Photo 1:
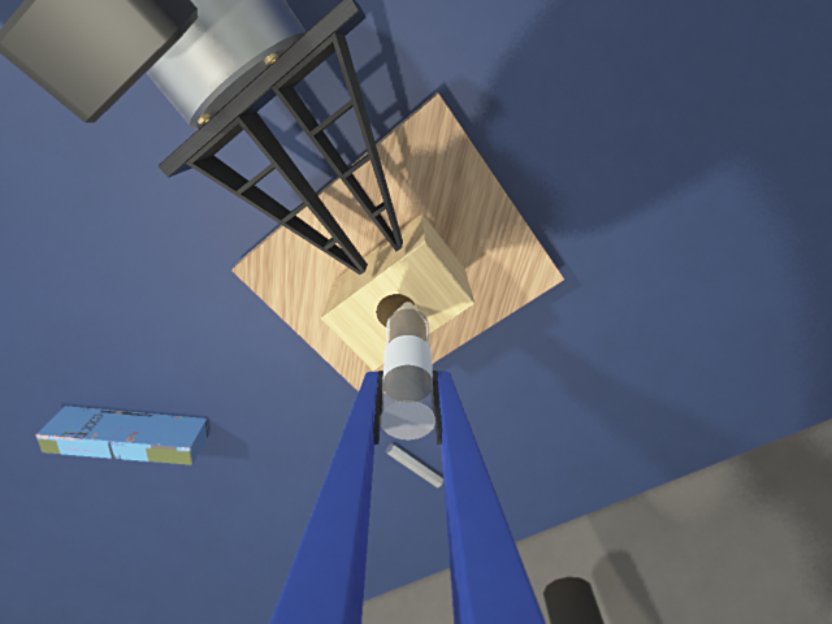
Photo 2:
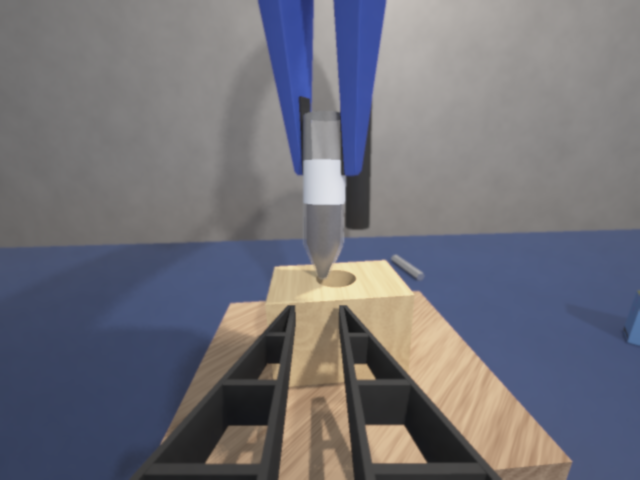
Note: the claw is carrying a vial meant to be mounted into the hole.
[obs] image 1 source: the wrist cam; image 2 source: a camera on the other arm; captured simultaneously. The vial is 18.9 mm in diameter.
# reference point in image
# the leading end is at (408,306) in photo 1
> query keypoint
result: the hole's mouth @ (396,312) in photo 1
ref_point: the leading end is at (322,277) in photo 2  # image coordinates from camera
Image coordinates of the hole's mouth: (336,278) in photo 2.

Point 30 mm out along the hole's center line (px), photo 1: (395,345)
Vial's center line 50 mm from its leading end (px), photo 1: (407,375)
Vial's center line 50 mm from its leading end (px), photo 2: (324,173)
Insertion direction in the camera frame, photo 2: [0.04, 0.96, 0.29]
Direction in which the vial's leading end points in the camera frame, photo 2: [-0.01, 0.97, 0.23]
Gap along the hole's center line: 0.0003 m
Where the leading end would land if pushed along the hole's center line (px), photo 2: (322,278)
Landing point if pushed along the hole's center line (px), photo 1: (408,305)
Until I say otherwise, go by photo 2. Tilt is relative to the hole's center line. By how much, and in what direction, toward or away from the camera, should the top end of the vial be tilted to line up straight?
4° toward the camera
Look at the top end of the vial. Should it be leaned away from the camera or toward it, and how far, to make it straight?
Toward the camera, 4 degrees
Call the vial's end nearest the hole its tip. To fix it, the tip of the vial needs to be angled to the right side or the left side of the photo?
It needs to be angled to the right side.
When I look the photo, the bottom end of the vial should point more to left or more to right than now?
right
